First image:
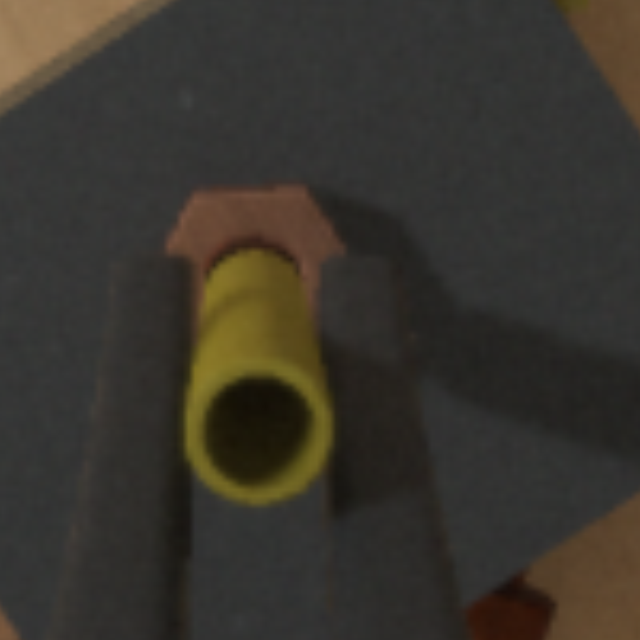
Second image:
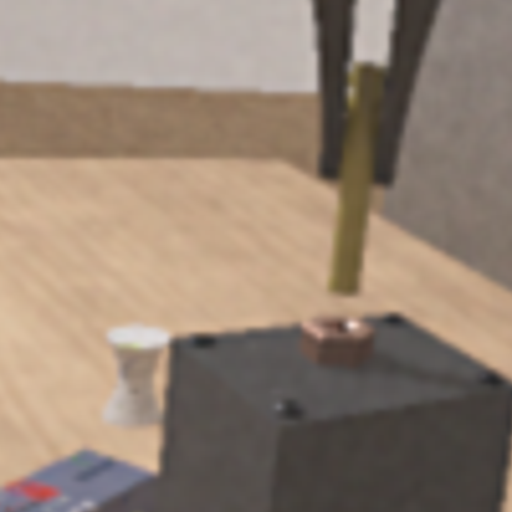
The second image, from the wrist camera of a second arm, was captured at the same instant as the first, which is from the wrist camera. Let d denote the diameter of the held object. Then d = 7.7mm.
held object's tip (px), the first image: (255, 302)
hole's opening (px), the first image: (254, 288)
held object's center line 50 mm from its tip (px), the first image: (258, 414)
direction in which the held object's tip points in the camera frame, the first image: [0.00, -0.02, 1.00]
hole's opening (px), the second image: (339, 325)
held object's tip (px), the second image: (343, 291)
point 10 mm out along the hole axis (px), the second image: (343, 285)
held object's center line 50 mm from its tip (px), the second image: (367, 86)
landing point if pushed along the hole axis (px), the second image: (339, 325)
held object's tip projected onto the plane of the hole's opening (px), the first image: (254, 288)

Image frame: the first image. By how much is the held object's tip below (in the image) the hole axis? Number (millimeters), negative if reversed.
0.0

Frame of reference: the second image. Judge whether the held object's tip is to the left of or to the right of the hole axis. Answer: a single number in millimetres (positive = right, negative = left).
0.1
